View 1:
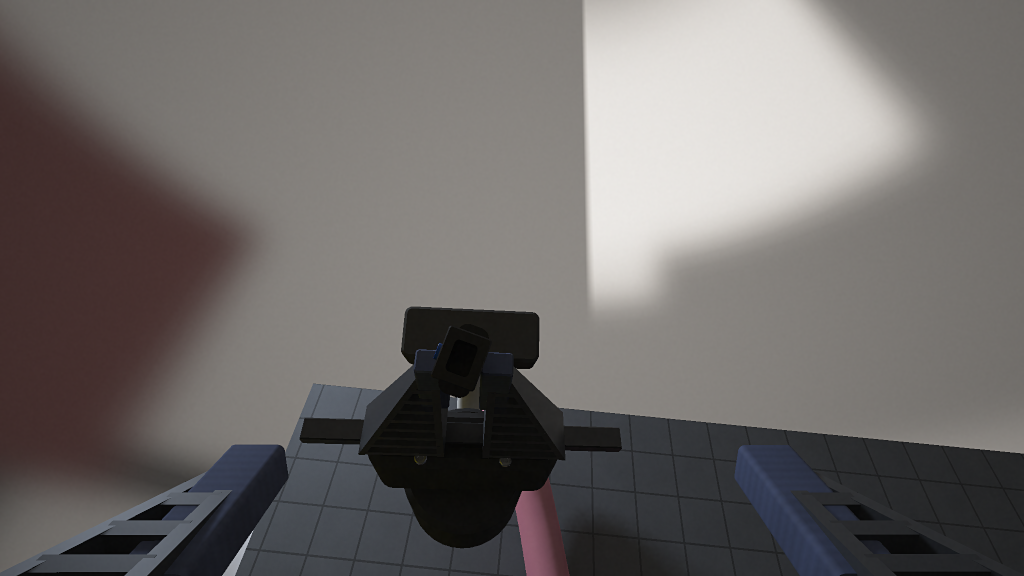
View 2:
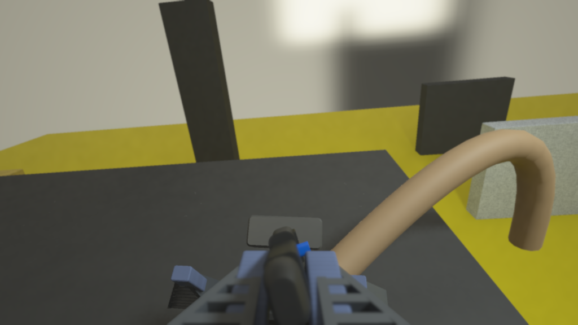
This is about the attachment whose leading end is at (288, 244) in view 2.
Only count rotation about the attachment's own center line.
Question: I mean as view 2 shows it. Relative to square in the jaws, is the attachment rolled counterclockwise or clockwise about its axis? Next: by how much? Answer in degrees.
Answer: Counterclockwise, 18°
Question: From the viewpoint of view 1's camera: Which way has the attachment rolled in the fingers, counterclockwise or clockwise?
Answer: Clockwise
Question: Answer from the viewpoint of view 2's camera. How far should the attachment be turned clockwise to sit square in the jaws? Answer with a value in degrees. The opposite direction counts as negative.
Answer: 18
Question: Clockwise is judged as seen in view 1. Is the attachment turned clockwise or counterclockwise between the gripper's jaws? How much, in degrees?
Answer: Clockwise, 18°
